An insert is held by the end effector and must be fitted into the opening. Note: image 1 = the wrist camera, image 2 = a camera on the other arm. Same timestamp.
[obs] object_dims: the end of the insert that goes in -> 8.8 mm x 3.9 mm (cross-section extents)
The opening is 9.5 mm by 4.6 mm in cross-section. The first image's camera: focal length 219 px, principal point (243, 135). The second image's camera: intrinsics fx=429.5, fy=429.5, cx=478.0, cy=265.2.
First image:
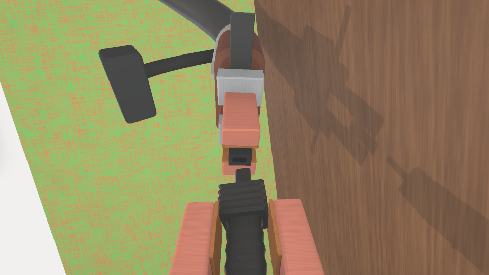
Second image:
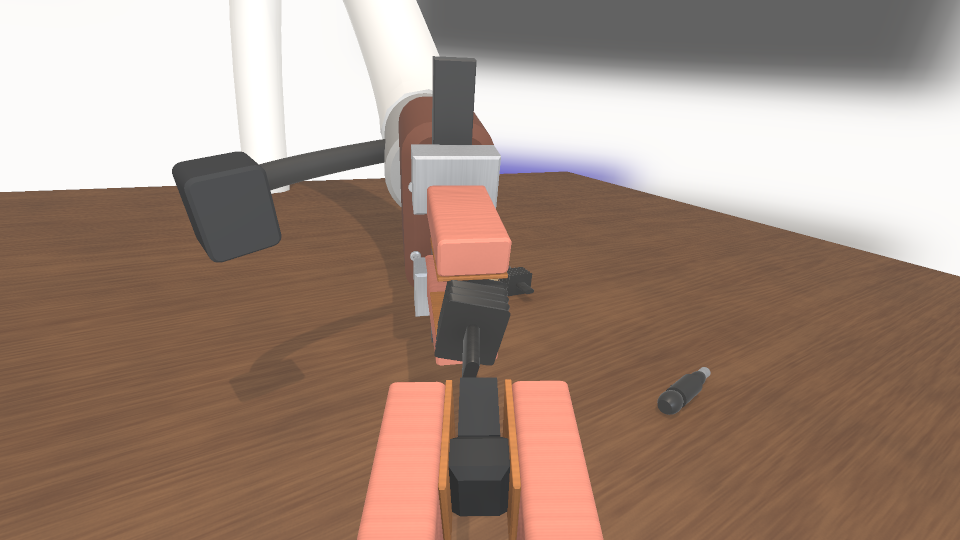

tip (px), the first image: (242, 170)
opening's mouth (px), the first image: (240, 160)
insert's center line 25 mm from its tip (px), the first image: (244, 210)
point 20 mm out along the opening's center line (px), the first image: (240, 187)
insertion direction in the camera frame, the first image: [-0.03, -0.66, 0.75]
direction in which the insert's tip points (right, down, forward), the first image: [-0.03, -0.66, 0.75]
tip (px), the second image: (470, 372)
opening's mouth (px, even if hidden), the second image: (478, 396)
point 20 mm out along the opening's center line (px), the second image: (478, 342)
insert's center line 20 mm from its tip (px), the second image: (471, 324)
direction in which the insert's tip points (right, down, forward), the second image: [0.01, 0.54, -0.84]
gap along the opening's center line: 9.4 mm
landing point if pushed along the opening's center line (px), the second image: (470, 400)
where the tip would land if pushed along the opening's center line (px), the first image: (242, 158)
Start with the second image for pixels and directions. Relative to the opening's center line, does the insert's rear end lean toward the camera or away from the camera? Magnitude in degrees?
0 degrees
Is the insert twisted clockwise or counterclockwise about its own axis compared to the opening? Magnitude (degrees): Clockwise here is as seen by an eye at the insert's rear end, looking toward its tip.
13 degrees counterclockwise
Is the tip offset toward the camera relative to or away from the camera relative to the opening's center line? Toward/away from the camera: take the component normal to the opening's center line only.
away
